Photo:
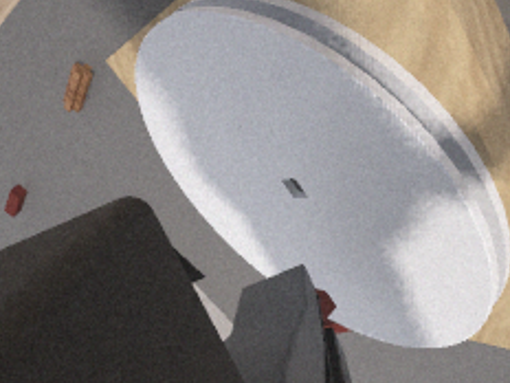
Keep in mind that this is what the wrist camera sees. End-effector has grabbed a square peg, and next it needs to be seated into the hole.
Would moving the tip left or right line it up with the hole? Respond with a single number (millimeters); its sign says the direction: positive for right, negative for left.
-29.1

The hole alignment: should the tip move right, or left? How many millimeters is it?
Left, 29.1 mm

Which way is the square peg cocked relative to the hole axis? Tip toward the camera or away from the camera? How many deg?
Toward, 2°

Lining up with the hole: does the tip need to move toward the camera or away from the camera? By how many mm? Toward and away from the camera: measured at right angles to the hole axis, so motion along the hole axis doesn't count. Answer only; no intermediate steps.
Toward, 7.1 mm

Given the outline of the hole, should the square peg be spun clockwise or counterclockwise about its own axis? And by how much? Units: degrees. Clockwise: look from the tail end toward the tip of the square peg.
Unclear from this view: probably between 5° clockwise and 39° counterclockwise. A closer look or another angle would help.
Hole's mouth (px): (294, 189)
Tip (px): (325, 297)
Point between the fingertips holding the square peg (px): (294, 323)
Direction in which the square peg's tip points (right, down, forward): [0.66, -0.64, 0.39]
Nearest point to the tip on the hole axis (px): (257, 229)
